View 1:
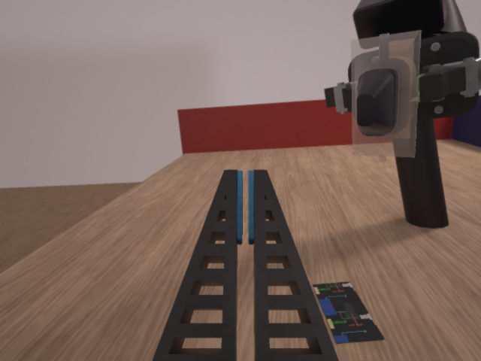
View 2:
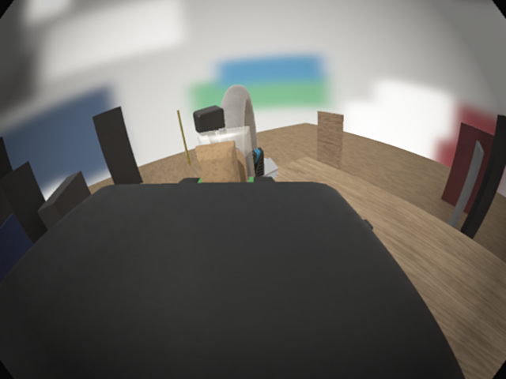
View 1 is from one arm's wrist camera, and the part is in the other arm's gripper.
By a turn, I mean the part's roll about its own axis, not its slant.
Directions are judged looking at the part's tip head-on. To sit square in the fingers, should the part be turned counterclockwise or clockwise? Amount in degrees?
Counterclockwise, 6 degrees
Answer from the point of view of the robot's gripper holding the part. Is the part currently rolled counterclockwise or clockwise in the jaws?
Counterclockwise
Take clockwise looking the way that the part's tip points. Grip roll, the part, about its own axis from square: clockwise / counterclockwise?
Counterclockwise
